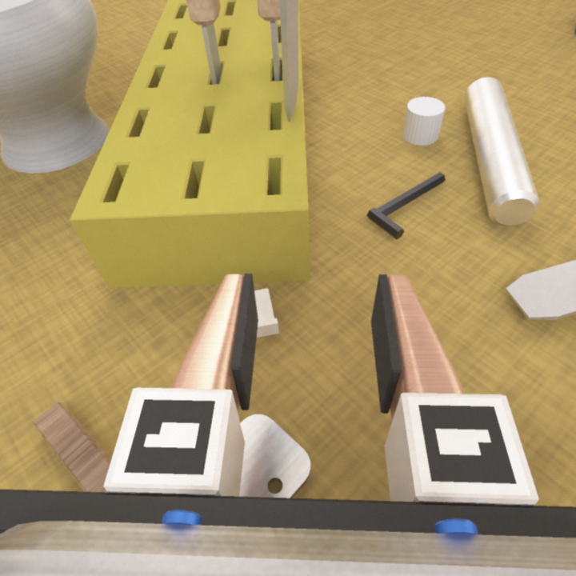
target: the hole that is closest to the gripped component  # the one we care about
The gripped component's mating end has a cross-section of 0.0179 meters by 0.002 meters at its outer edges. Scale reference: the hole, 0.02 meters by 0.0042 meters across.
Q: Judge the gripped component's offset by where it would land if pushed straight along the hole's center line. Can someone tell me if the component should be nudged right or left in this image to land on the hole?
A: It should be nudged left.
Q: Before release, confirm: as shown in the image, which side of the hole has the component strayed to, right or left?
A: Right
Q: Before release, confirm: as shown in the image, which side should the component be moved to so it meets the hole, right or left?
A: Left
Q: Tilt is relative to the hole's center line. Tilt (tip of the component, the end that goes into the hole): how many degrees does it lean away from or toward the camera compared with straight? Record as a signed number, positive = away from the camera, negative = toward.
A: 5.1°
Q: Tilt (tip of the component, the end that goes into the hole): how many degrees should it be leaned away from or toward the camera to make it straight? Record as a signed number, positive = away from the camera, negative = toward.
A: -5.1°
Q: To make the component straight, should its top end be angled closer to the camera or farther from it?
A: It should be angled farther from the camera.
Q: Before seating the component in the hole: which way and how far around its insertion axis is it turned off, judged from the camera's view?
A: clockwise 11.4°
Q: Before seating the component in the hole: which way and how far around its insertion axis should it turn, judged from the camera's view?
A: counterclockwise 11.4°
